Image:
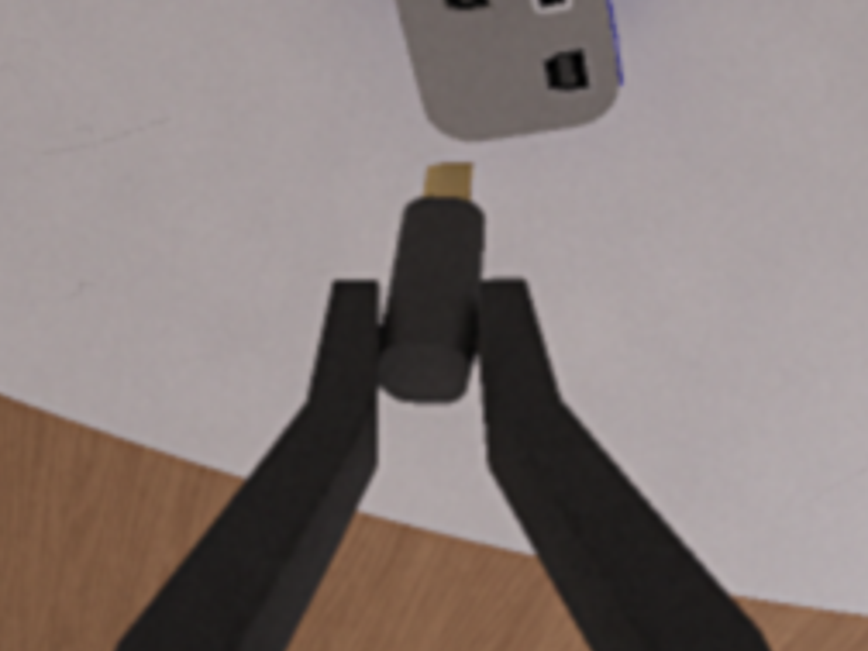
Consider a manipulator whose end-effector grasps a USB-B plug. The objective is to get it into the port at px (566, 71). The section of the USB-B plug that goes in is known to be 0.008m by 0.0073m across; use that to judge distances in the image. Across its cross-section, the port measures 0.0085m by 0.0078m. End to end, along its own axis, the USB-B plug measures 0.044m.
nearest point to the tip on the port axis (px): (570, 182)
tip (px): (449, 181)
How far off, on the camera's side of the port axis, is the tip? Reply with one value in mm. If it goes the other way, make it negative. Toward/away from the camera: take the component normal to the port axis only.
-0.8
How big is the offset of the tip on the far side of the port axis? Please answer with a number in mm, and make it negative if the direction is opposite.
0.8
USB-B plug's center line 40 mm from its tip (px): (427, 352)
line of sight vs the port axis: 28 deg
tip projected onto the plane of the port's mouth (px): (463, 71)
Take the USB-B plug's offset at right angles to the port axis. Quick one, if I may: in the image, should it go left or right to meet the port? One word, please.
right
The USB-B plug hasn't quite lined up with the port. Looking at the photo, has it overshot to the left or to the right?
It has overshot to the left.
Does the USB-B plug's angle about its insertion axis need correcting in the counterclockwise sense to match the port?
Yes.
